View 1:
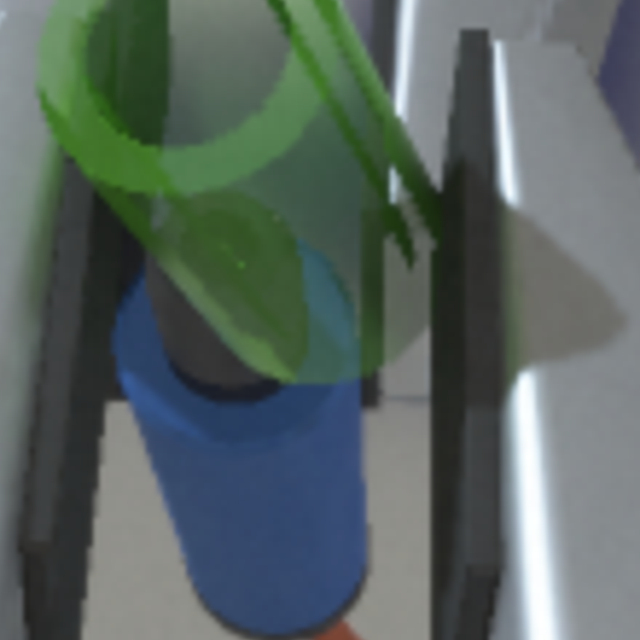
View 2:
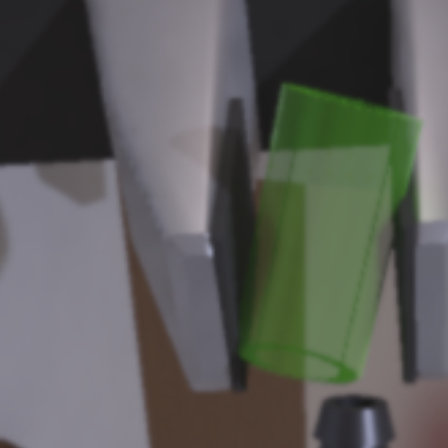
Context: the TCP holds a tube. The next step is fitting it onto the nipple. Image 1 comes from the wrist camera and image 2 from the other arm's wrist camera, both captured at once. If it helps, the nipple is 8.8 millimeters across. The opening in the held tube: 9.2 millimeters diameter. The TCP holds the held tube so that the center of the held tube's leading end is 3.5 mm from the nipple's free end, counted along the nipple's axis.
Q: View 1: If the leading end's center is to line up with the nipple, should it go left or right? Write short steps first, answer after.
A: Leading end at (328, 263), nipple at (219, 248)
Gap along the axis ≈ 3.5 mm
Pushed straight on, it lands at (330, 286)
Its miss has a component of 104.7 px right
Scale that way ≈ 18.75 px/mm
Offset = 104.7 / 18.75 = 5.6 mm
Answer: left
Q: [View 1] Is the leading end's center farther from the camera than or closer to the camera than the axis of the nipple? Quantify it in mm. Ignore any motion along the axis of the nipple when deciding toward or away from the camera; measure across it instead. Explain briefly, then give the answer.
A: View 1: leading end at (328, 263), nipple at (219, 248)
View 2: leading end at (297, 363), nipple at (354, 402)
Let g be the gap along the axis, d the offset away from view 1's camera, and s the offset to the right in view 1
s ≈ 5.6 mm
In view 1 it looks -1.8 mm out along the axis: 0.36 g + 0.93 d - 0.06 s = -1.8
In view 2 it looks 3.9 mm out along the axis: 0.97 g - 0.24 d - 0.04 s = 3.9
Solving: g = 3.5 mm, d = -2.9 mm
Answer: 2.9 mm closer
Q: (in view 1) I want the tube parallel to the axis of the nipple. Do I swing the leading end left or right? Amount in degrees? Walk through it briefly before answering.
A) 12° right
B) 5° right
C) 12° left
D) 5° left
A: Leading end at (328, 263)
20 mm back along its center line: (220, 99)
If it were straight, that would be at (317, 106)
The difference has a component of 95.0 px left
At about 22.68 px/mm, that's 95.0 / 22.68 = 4.2 mm
Its tail end leans asin(4.2 / 20) = 12° that way, so its leading end points right
Answer: C
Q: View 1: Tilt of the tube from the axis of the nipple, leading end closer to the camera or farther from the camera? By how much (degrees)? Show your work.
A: Leading end at (328, 263)
20 mm back along its center line: (220, 99)
If it were straight, that would be at (317, 106)
The difference has a component of 24.1 px farther from the camera
At about 20.82 px/mm, that's 24.1 / 20.82 = 1.2 mm
Its tail end leans asin(1.2 / 20) = 3° that way, so its leading end points closer to the camera
Answer: 3° closer
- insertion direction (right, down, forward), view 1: [0.02, 0.31, 0.95]
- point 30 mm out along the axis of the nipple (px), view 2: (360, 79)
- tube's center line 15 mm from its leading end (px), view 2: (329, 213)
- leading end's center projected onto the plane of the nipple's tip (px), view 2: (297, 396)
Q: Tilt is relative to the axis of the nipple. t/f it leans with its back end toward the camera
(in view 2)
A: true
